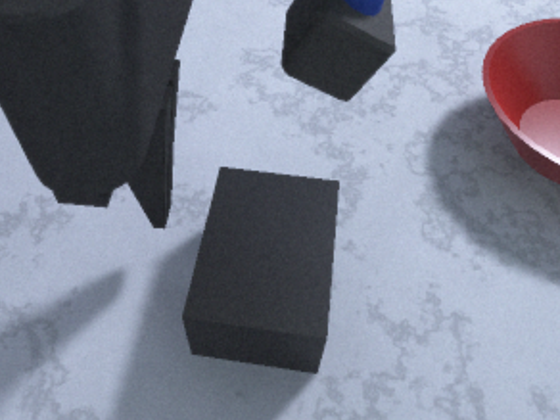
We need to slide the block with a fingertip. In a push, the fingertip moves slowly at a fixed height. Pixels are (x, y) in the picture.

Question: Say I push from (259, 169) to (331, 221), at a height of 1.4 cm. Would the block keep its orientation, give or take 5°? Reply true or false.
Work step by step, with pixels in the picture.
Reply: In the picture, it goes mostly right.
The center of mass is at (266, 266). Projected to the push's height, it's at (266, 272).
The push's line passes above the center of mass.
Pushing right, above the center of mass, turns it clockwise.
Answer: false
